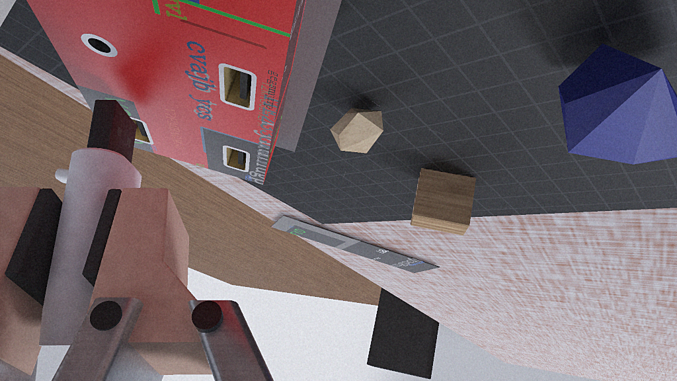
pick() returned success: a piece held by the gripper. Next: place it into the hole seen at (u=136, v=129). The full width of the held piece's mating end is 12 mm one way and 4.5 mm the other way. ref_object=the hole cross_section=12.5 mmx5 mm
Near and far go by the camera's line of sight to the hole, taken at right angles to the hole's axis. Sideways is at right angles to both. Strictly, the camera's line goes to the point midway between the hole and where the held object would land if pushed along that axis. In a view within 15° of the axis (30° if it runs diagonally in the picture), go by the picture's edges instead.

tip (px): (117, 112)
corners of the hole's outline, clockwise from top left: (120, 115), (142, 121), (150, 143), (131, 137)
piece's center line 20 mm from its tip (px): (103, 200)
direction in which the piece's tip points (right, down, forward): [0.00, -0.95, 0.32]
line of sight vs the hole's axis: 70.1 deg
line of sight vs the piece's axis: 64.7 deg
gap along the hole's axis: 3.1 mm
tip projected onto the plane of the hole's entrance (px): (122, 101)
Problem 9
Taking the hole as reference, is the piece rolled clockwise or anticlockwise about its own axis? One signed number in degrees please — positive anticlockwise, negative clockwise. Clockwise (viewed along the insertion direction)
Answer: 9.5
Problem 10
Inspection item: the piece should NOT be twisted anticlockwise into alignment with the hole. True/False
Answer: True
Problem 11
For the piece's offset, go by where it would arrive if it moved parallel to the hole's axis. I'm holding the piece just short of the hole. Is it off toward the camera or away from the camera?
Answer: It's off toward the camera.
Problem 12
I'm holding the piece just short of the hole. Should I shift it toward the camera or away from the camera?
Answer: I should shift it away from the camera.
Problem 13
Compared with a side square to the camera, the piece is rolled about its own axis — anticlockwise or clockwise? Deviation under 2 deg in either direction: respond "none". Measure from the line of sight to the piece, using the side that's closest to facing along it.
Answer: anticlockwise
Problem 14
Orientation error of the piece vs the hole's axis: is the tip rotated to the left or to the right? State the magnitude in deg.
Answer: 12.6 deg left
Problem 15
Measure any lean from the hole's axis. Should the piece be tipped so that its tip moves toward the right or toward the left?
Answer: Its tip should move toward the right.
